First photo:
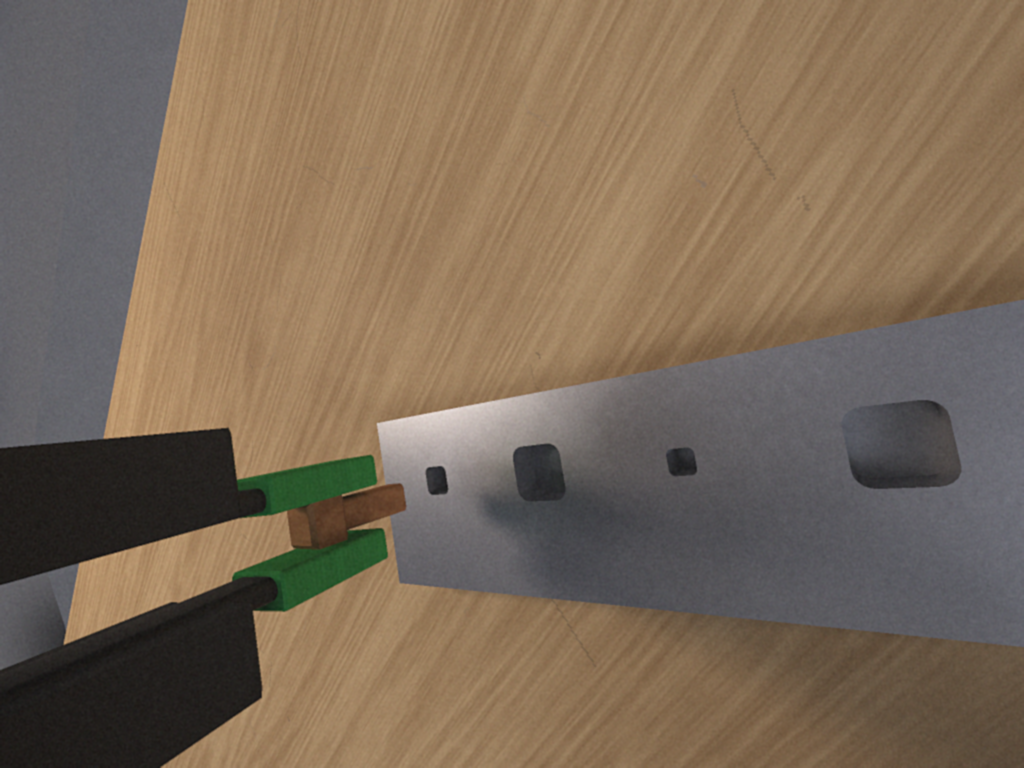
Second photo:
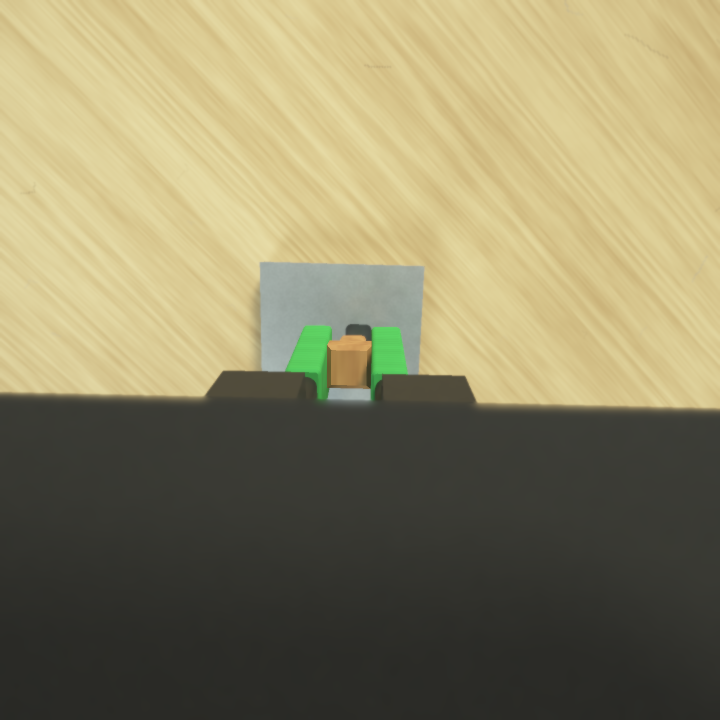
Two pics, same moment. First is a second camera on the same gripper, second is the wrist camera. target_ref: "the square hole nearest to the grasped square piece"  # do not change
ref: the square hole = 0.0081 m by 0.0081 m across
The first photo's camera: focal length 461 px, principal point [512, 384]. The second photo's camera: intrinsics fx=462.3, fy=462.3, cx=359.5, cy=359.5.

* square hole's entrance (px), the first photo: [436, 480]
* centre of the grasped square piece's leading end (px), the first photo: [396, 497]
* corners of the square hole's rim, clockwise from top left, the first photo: [424, 467], [444, 465], [449, 494], [428, 495]
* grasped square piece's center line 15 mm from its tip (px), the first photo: [346, 512]
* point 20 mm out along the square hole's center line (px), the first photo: [381, 496]
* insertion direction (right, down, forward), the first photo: [0.56, -0.03, 0.83]
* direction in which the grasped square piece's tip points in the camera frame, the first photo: [0.57, -0.04, 0.82]
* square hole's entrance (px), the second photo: [358, 337]
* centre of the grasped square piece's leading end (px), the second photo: [353, 347]
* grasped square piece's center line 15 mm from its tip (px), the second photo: [350, 358]
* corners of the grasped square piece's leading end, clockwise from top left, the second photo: [340, 335], [366, 335], [365, 360], [340, 360]
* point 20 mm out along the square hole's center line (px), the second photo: [356, 349]
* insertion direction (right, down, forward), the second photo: [0.02, -0.21, 0.98]
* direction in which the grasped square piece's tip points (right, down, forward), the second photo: [0.02, -0.20, 0.98]
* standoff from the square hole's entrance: 16 mm
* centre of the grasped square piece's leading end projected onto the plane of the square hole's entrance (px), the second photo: [354, 338]
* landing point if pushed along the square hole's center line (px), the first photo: [438, 484]

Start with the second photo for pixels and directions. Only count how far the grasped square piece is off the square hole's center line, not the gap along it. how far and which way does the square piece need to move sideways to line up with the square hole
1 mm right

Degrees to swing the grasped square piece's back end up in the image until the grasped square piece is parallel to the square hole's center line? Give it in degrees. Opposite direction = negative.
-1

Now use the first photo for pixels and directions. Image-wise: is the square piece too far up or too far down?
Too far down

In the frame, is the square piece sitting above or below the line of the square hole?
Below
